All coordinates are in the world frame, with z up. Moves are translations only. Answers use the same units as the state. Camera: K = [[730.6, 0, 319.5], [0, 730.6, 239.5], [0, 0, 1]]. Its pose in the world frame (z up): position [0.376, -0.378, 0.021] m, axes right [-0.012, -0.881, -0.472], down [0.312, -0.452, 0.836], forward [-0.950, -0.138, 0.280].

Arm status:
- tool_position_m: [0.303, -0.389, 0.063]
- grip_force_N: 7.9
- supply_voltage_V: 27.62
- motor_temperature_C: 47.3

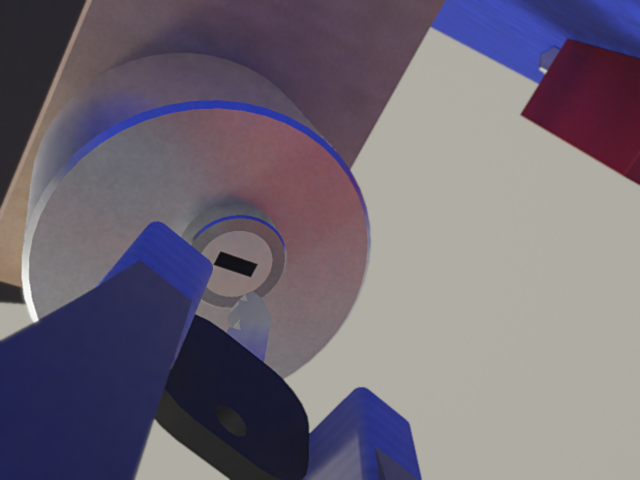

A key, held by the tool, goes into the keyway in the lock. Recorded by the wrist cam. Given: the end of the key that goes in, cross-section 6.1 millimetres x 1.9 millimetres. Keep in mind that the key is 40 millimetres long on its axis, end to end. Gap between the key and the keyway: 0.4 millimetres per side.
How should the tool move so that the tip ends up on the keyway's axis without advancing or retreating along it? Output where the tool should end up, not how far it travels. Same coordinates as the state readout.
[0.303, -0.389, 0.064]
